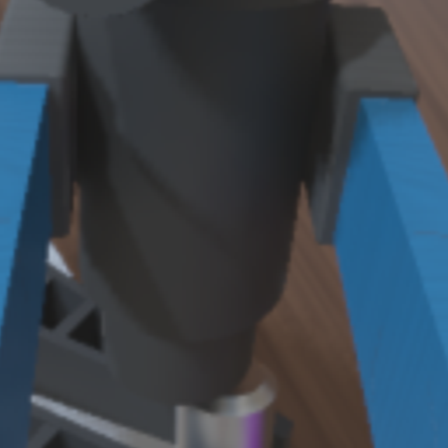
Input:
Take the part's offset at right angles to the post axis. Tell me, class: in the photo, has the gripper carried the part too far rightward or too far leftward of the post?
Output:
It has carried it too far leftward.
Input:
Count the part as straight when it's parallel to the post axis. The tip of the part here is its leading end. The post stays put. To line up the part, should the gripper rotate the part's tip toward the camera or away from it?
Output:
Rotate the tip 10° toward the camera.
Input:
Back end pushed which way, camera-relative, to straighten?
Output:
Away from the camera.
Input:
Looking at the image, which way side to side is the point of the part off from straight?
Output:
Left
